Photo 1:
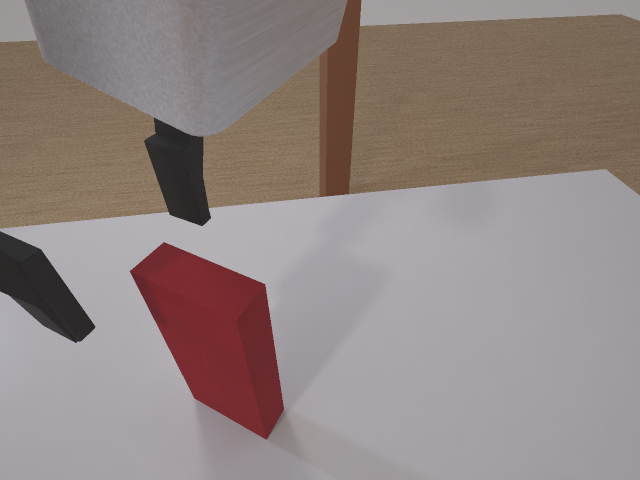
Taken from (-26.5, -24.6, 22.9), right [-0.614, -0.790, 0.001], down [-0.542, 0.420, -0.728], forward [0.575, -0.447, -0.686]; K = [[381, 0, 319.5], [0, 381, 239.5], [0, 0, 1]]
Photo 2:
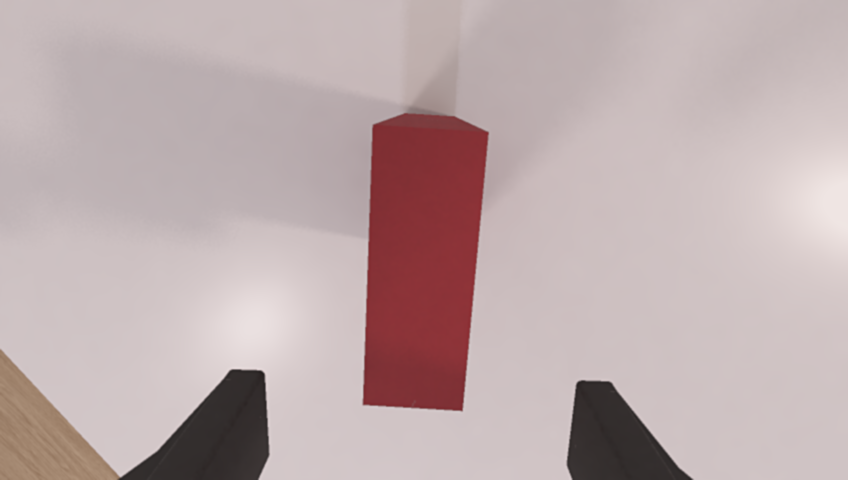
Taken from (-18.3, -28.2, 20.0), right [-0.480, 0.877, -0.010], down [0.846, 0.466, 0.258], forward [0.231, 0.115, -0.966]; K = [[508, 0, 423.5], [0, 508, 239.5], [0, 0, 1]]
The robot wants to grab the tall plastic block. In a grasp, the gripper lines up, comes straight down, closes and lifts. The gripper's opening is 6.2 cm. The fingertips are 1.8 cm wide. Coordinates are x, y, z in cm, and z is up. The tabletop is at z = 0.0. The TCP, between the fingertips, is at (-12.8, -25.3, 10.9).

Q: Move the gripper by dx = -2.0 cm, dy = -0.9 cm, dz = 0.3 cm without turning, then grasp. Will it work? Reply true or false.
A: true
